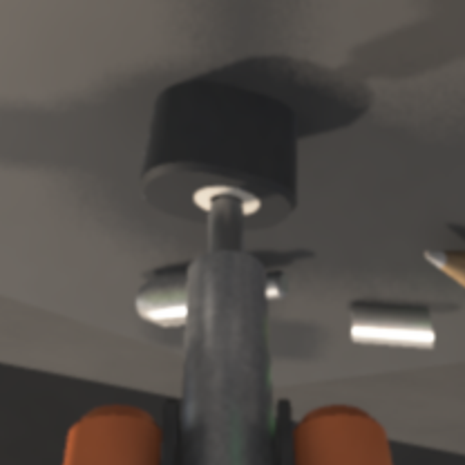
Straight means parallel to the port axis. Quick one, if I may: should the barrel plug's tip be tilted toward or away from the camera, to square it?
Toward

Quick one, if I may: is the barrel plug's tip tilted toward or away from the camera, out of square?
Away

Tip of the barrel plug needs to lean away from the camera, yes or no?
No

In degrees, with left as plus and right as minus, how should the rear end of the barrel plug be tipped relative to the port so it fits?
+5°

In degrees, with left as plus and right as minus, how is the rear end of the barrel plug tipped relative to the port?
-5°
